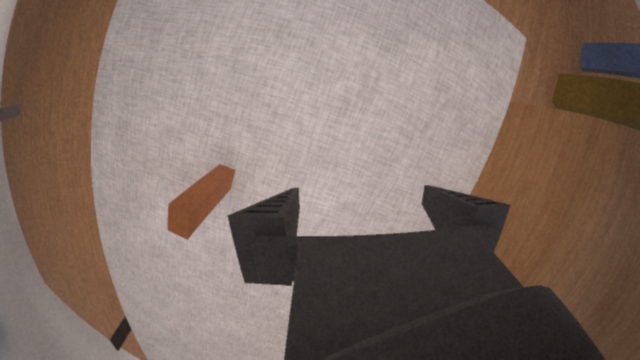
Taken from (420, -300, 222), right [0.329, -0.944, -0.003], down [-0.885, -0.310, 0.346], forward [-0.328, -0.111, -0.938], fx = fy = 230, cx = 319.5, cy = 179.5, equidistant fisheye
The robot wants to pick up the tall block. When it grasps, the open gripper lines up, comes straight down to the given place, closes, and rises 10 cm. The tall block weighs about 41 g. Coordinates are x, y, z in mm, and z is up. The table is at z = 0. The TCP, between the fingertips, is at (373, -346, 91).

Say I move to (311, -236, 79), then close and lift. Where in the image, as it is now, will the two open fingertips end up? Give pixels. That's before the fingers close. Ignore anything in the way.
(159, 211) and (243, 214)

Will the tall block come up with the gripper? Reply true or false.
true
